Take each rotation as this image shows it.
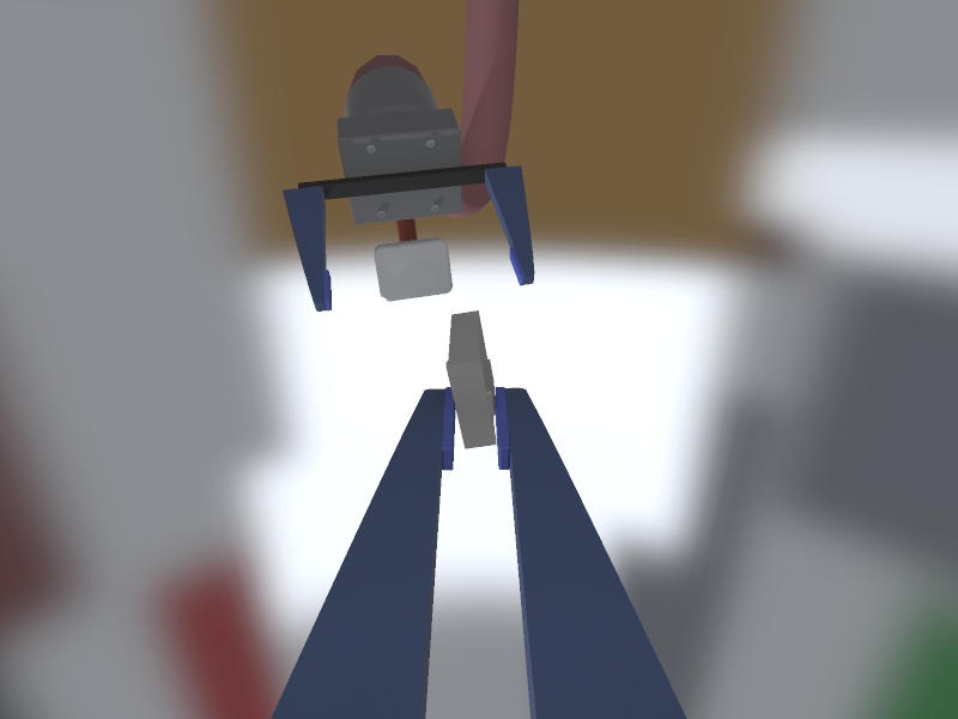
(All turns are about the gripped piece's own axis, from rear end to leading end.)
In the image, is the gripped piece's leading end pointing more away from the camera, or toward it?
Away
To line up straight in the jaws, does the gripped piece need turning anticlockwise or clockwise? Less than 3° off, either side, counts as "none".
Clockwise
